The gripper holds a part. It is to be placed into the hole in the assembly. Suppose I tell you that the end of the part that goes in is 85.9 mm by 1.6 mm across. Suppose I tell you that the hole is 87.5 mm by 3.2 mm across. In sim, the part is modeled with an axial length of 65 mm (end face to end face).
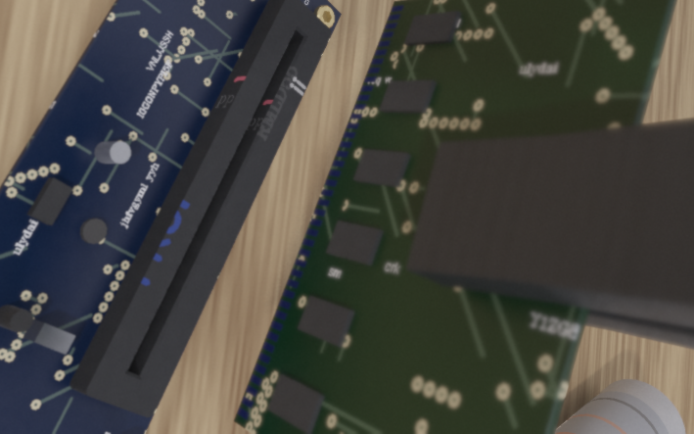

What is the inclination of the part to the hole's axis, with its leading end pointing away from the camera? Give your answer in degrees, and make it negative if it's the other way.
8
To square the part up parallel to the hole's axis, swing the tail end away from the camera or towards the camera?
Away
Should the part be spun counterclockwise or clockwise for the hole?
Clockwise
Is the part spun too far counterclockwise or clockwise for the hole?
Counterclockwise
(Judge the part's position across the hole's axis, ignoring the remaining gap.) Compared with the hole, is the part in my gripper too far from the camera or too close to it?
It's too close to the camera.
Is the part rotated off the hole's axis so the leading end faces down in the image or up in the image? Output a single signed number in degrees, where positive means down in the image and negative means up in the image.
-4
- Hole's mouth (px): (226, 186)
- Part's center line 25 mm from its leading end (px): (405, 213)
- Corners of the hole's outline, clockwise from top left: (296, 31), (304, 38), (142, 373), (130, 368)
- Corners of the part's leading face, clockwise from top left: (390, 9), (395, 13), (244, 411), (237, 409)
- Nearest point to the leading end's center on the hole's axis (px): (338, 193)
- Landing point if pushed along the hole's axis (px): (210, 190)
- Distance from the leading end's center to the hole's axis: 0.43 cm
